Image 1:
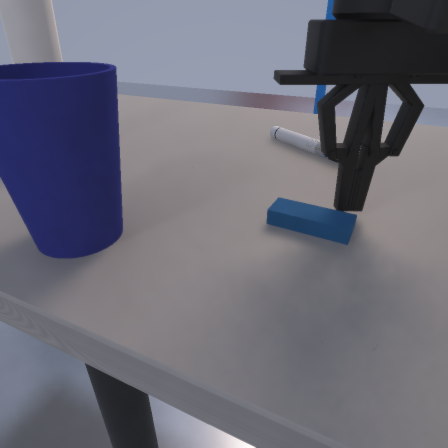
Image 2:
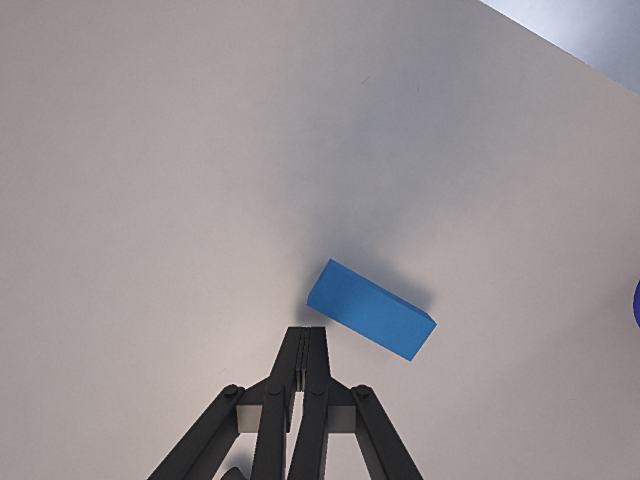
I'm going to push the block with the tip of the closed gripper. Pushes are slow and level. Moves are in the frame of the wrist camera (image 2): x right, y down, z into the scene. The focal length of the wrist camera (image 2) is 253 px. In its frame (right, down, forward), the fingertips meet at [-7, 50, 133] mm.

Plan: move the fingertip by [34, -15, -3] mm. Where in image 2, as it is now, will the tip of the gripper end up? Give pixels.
[372, 308]

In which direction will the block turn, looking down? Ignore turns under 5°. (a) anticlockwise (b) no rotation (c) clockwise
c

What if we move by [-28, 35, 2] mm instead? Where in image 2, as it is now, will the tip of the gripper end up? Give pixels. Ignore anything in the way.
[253, 400]

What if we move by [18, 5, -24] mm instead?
[344, 368]

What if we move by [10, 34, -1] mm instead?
[326, 401]
